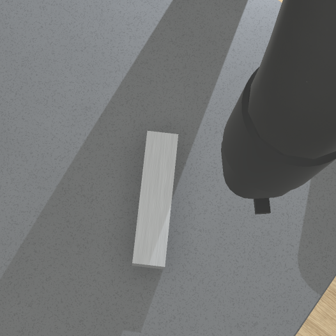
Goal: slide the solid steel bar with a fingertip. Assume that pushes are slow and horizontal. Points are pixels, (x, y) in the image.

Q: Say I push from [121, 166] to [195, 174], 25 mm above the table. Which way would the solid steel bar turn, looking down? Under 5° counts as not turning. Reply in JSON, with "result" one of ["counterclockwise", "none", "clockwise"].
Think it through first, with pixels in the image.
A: In the image, it goes mostly right.
The center of mass is at [155, 199].
The push's line passes above the center of mass.
Pushing right, above the center of mass, turns it clockwise.
Answer: {"result": "clockwise"}
